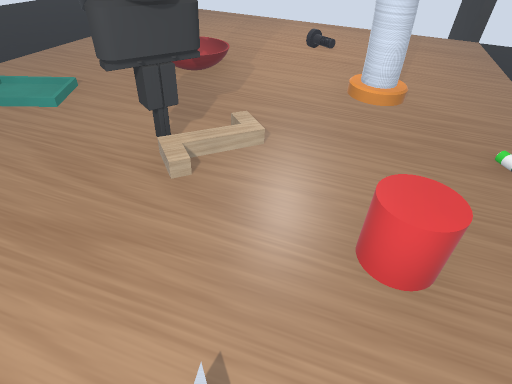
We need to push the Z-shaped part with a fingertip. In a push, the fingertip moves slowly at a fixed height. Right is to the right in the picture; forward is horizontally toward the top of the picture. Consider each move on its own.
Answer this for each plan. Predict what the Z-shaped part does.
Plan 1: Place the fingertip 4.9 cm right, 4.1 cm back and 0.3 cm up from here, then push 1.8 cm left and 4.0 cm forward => It slides, and turns clockwise by about 25° (seen from above).
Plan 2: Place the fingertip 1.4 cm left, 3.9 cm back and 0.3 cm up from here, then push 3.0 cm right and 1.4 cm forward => It slides along with almost no turn.
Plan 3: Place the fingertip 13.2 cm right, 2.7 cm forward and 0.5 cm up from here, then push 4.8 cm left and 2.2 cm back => It slides along with almost no turn.
